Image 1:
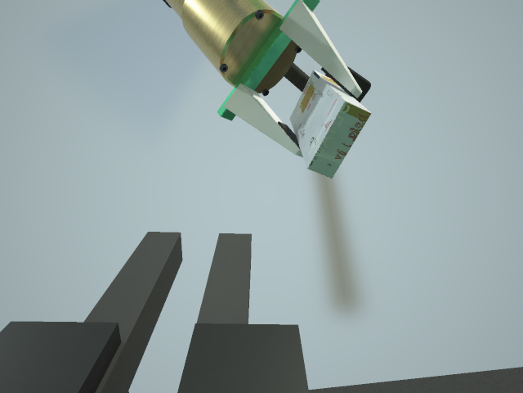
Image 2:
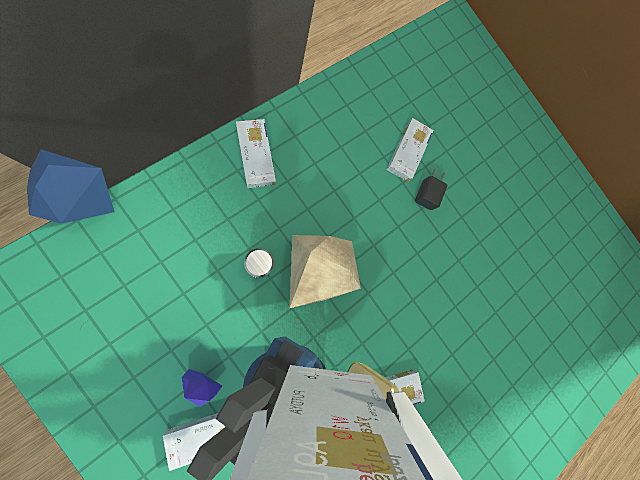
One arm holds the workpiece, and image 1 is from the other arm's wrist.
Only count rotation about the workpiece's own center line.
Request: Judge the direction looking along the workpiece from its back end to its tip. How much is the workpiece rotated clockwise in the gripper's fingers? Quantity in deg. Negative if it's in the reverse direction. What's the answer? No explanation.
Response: 14

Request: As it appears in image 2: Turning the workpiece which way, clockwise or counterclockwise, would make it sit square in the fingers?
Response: counterclockwise

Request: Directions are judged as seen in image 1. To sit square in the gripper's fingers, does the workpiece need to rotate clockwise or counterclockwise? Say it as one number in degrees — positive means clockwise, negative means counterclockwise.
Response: 14
